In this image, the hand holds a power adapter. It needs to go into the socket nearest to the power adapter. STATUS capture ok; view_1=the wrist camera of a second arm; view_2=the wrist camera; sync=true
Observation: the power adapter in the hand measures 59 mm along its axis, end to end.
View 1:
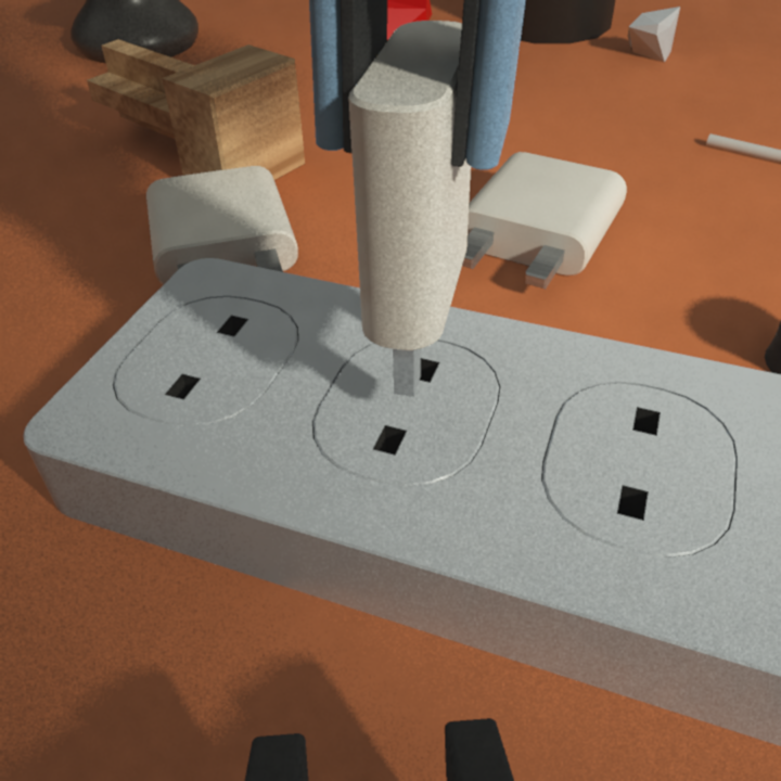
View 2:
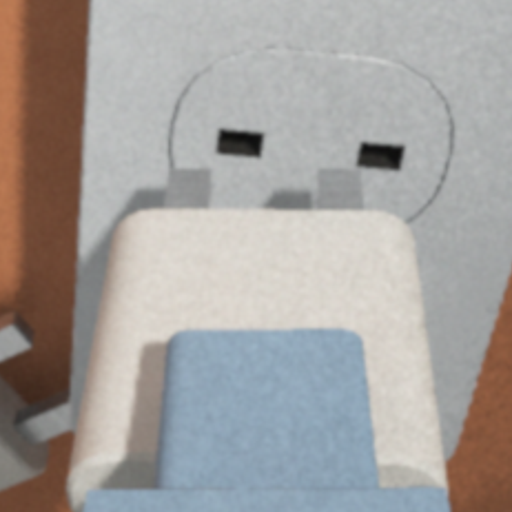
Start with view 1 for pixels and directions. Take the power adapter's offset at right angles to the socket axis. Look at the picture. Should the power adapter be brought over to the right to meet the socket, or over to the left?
left
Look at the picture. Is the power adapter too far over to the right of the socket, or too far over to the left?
right
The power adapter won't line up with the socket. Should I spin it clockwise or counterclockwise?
Spin it 7° clockwise.
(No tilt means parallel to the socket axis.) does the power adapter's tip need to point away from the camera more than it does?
yes
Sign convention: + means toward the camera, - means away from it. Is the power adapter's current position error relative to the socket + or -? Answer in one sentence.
The error is -.
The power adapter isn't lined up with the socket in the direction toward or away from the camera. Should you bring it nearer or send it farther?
Nearer
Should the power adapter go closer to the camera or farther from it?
Closer
